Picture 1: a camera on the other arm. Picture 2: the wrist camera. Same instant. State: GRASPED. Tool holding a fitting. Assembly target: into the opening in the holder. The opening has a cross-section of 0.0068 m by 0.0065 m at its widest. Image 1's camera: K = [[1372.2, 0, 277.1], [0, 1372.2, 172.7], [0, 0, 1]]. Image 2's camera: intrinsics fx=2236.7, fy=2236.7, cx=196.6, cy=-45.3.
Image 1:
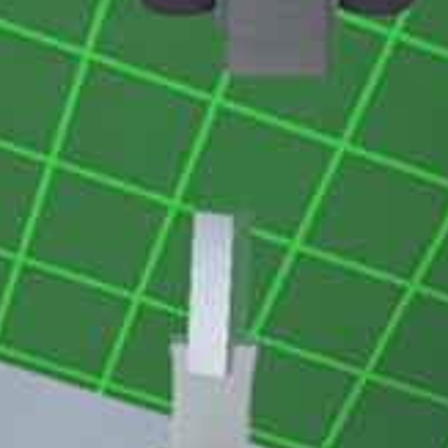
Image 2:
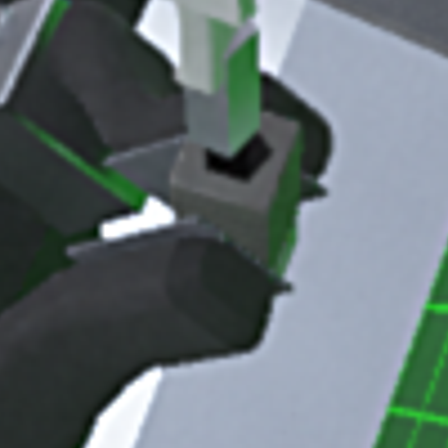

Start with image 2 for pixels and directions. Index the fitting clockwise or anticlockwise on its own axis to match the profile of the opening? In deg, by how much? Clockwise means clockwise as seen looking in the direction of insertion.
5 degrees anticlockwise

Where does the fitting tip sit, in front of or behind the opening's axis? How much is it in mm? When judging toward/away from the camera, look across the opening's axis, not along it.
6 mm in front

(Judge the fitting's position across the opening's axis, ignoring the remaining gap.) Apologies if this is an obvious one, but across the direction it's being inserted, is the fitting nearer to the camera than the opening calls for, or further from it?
nearer

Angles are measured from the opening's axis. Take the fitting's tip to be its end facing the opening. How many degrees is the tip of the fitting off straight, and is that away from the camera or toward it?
3°, away from the camera

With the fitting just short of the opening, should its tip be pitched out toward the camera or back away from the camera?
Out toward the camera

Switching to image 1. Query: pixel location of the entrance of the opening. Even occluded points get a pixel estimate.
(277, 70)

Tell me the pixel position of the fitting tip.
(221, 208)

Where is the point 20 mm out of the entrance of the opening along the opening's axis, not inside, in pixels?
(277, 257)

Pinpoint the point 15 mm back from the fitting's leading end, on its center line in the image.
(214, 342)

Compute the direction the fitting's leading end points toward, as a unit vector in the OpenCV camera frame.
[0.06, -0.98, -0.20]

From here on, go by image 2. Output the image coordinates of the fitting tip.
(222, 124)

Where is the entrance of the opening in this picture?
(236, 151)

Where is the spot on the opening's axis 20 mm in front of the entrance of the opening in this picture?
(234, 36)

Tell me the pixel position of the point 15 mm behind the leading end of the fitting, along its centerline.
(217, 40)

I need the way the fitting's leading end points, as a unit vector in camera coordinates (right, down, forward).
[0.03, 0.53, 0.85]

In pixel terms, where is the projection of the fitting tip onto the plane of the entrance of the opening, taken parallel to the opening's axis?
(223, 205)

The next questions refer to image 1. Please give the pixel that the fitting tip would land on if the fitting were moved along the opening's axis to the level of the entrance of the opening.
(220, 69)
